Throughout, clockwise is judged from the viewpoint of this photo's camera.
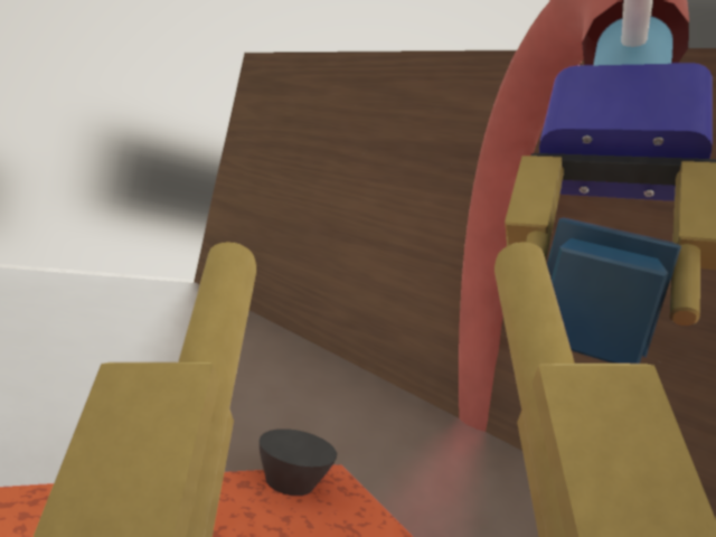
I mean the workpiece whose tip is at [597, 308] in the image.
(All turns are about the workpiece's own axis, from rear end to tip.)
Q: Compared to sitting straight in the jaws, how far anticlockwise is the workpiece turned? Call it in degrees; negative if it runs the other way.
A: -9
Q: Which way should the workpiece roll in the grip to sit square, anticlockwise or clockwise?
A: anticlockwise
